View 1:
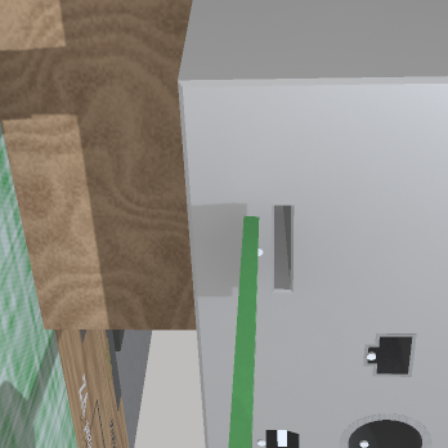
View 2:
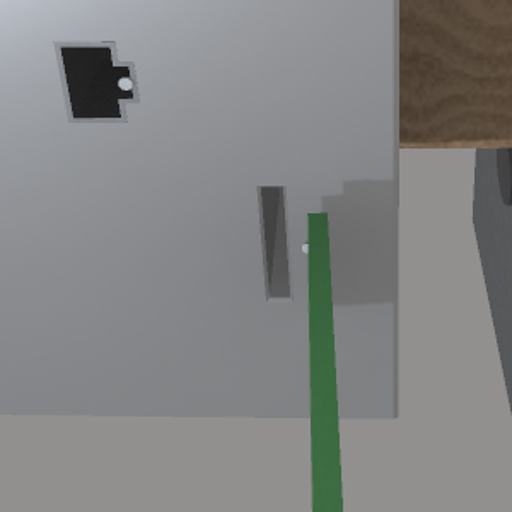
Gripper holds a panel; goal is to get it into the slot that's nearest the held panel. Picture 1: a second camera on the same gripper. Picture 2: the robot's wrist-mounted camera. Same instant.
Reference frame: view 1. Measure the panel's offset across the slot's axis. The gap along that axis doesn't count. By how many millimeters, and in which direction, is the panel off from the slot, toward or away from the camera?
2 mm toward the camera
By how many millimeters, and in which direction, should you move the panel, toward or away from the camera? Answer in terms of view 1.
2 mm away from the camera
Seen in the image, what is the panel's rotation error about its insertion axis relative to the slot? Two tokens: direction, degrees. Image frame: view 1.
clockwise 1.9
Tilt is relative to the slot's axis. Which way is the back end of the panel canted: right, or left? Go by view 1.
It's canted left.
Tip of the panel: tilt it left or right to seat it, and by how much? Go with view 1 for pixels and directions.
Left by 3.1°
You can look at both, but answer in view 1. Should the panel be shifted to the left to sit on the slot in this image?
No
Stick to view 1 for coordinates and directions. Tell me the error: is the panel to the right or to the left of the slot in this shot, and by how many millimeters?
To the left, 6 millimeters
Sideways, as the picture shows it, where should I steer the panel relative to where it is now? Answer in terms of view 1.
Further right
